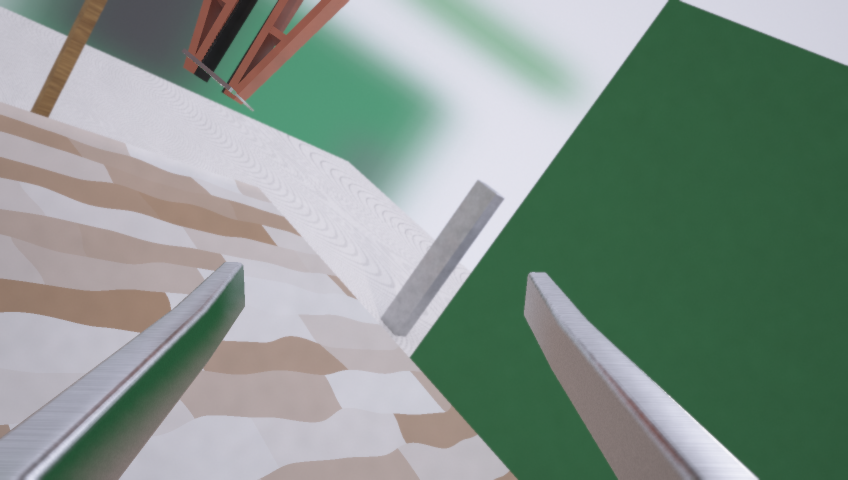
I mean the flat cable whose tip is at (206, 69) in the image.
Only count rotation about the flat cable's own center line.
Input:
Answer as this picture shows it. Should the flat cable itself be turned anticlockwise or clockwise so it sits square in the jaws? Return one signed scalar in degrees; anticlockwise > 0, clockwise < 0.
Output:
7
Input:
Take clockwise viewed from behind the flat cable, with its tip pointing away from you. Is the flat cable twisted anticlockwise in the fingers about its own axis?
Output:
Yes
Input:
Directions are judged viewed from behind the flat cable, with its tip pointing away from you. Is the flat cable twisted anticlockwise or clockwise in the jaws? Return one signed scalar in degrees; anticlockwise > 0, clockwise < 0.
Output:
7
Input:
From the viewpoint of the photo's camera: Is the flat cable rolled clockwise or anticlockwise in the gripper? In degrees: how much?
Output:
7 degrees clockwise
